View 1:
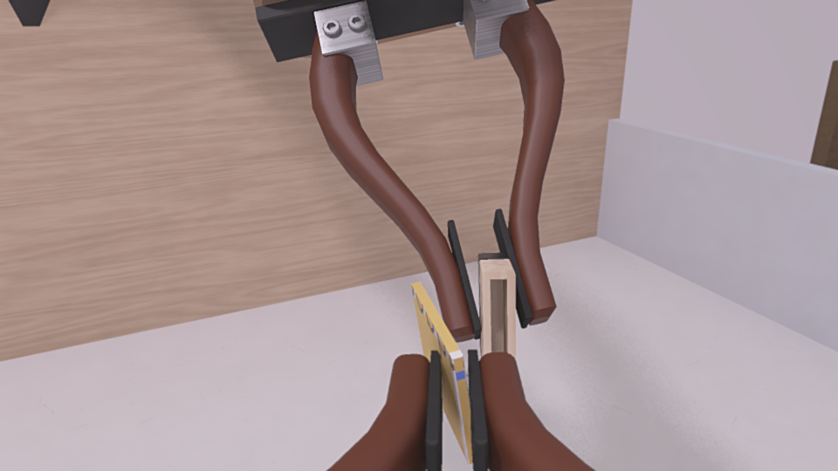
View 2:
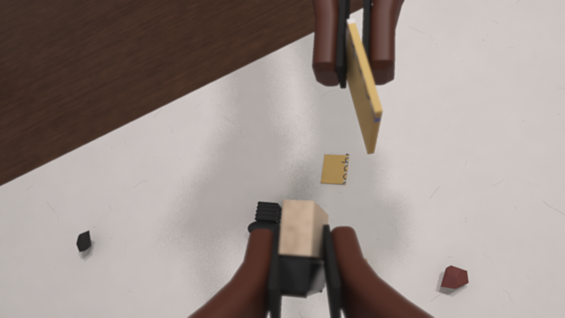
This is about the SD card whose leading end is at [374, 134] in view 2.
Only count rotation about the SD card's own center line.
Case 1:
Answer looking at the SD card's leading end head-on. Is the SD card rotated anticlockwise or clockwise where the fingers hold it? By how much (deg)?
Clockwise, 6°
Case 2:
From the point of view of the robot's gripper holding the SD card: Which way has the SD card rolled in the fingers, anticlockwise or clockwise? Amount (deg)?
Anticlockwise, 6°
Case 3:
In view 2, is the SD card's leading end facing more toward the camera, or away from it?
Toward
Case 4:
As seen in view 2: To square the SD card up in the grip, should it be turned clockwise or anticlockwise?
Anticlockwise
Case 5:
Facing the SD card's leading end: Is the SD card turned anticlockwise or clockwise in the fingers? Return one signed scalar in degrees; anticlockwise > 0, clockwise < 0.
-6
